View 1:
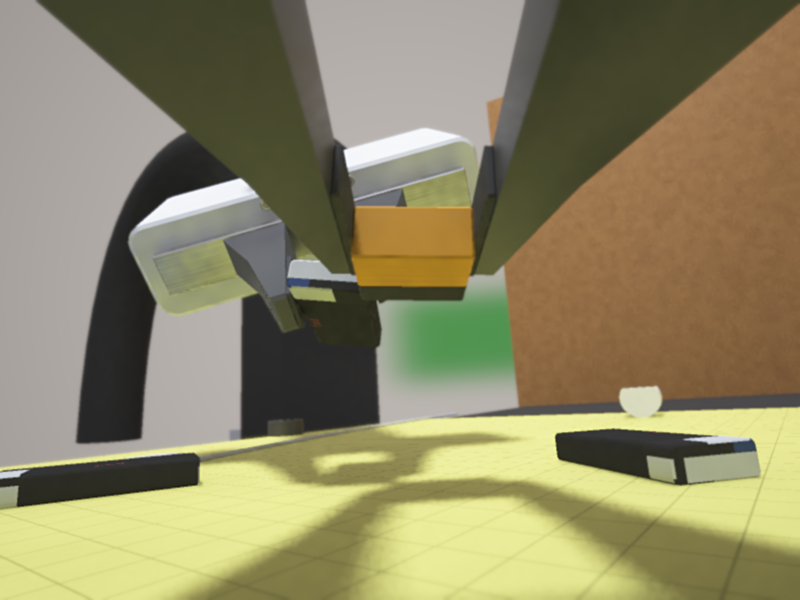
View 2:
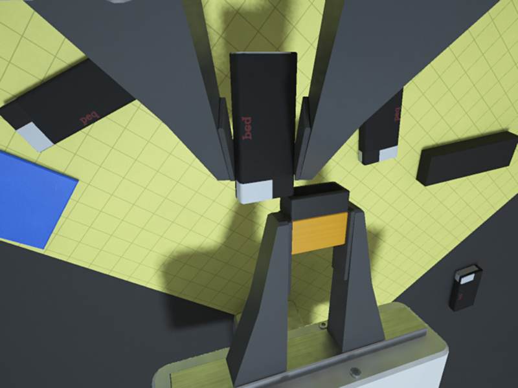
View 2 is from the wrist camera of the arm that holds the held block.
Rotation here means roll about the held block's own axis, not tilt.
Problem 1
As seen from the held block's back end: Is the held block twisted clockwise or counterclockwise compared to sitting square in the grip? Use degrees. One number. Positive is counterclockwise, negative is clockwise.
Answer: +23
